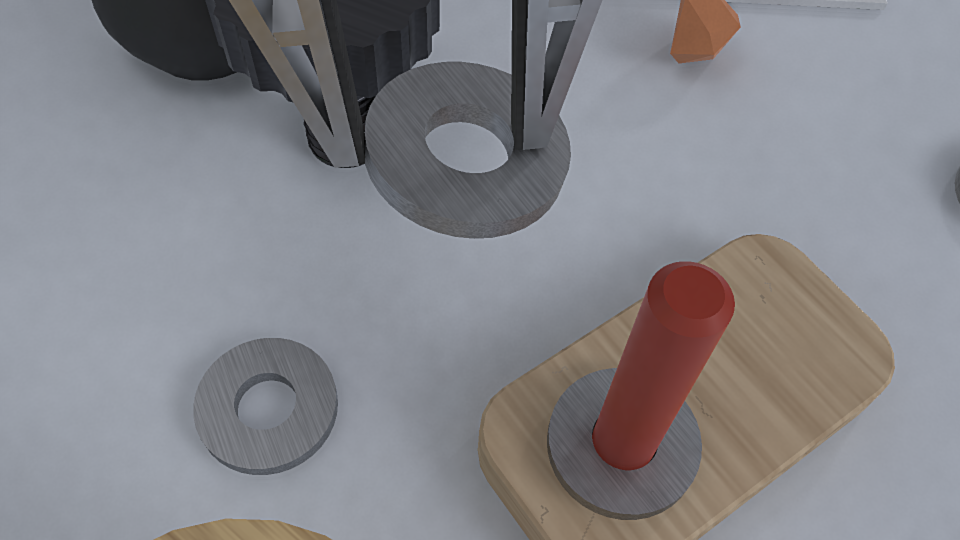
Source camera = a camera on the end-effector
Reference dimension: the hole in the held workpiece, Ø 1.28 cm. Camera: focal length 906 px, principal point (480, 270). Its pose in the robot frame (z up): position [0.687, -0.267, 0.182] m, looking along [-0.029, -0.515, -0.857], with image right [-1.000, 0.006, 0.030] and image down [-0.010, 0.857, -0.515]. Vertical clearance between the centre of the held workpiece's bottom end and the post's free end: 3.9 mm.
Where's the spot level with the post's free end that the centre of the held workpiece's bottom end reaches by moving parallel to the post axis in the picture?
(464, 172)
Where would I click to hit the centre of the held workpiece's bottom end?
(465, 155)
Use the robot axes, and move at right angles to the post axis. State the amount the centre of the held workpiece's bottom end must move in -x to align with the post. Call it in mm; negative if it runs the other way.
31.8
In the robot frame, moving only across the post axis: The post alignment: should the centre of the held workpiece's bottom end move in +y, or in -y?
+y
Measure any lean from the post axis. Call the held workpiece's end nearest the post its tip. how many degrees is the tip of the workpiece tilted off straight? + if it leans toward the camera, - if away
+4°
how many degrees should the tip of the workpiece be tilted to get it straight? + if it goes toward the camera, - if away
-4°
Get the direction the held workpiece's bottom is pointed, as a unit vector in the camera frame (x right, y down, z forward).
[-0.17, 0.53, 0.83]
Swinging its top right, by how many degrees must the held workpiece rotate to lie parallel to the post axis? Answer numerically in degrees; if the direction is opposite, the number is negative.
-8
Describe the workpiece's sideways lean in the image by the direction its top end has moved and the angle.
Right, 8°
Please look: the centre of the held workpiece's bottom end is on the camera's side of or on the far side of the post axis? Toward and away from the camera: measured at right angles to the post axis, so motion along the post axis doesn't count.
far side
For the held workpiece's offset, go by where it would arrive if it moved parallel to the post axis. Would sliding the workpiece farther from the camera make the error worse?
Yes
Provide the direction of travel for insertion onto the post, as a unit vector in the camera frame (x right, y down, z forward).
[-0.03, 0.51, 0.86]
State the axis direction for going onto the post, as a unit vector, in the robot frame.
[0.00, 0.00, -1.00]
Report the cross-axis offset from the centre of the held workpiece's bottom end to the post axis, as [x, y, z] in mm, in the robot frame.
[-31.8, 20.2, 0.0]
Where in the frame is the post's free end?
(694, 292)
